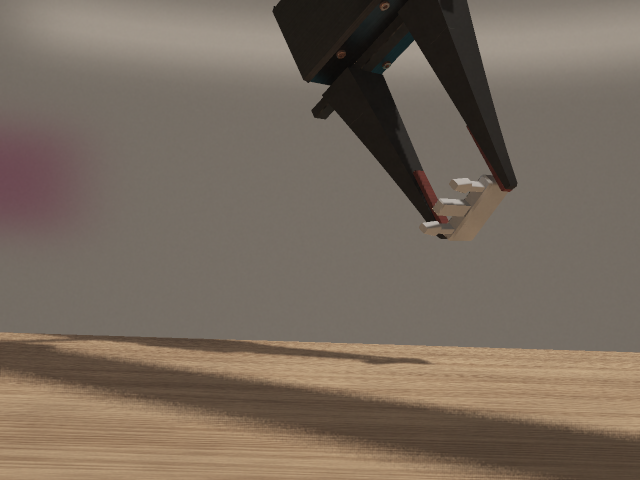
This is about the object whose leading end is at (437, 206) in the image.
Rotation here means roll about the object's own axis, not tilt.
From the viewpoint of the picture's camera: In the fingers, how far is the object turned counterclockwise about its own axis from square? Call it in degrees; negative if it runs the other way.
17
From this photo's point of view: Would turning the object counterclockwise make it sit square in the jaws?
no
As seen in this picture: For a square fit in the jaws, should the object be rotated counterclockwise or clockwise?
clockwise
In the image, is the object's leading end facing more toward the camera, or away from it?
toward
